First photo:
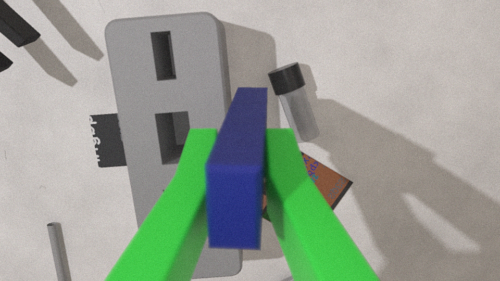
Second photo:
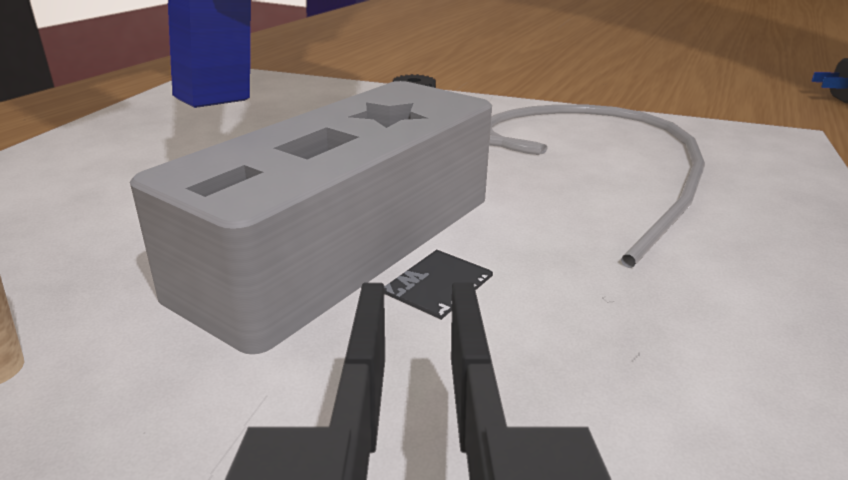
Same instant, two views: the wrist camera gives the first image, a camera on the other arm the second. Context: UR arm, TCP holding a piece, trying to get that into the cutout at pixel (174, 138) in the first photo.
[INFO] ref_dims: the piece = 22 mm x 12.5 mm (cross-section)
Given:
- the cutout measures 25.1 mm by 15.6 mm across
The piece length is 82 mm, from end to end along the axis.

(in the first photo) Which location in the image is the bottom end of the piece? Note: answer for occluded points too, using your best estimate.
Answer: [252, 111]

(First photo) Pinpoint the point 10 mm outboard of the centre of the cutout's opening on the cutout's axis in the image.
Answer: [170, 144]

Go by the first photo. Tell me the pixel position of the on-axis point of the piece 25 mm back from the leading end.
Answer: [249, 130]

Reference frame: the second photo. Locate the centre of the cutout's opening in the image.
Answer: [317, 142]

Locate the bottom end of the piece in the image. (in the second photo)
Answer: [212, 100]

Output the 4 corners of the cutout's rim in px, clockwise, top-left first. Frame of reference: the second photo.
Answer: [273, 148], [326, 127], [359, 137], [307, 159]

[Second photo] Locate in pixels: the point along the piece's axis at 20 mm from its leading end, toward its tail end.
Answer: [210, 40]

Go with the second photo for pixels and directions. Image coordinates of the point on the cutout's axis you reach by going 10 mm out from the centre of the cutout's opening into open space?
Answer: [315, 113]

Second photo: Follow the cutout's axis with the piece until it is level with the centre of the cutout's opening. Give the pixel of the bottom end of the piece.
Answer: [216, 127]

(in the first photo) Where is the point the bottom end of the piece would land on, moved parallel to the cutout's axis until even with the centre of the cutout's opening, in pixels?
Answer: [252, 107]

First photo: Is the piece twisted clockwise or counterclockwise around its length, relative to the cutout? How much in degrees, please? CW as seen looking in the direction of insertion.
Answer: 4.7 degrees clockwise

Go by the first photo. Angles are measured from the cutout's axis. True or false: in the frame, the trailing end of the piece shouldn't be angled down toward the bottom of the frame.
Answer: True

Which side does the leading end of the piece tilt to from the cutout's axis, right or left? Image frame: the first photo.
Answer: Right

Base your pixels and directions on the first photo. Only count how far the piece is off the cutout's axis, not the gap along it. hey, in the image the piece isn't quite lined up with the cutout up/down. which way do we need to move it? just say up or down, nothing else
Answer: down

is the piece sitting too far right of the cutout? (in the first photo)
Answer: yes

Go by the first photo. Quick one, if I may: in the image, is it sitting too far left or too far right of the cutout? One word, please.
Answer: right

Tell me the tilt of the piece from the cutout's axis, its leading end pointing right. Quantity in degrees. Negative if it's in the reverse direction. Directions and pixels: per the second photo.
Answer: -7.2

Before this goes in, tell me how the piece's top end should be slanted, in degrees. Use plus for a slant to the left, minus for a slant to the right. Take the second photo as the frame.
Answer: +7.2°
